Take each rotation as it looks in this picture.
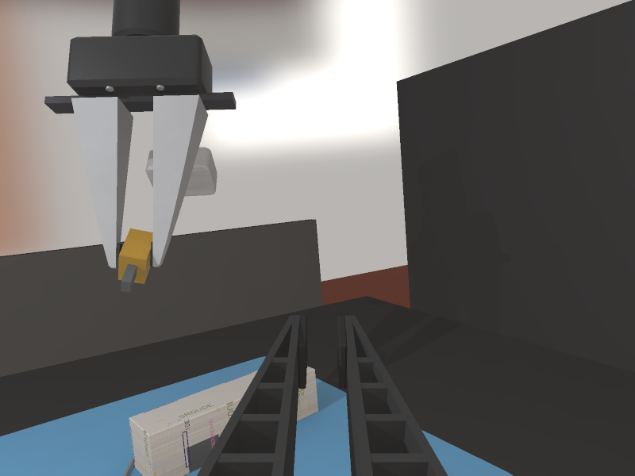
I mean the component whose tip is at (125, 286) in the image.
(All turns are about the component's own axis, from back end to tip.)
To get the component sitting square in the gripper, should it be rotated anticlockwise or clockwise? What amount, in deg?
17° anticlockwise
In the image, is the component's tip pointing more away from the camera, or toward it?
Toward
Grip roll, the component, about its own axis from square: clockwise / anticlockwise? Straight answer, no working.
Clockwise
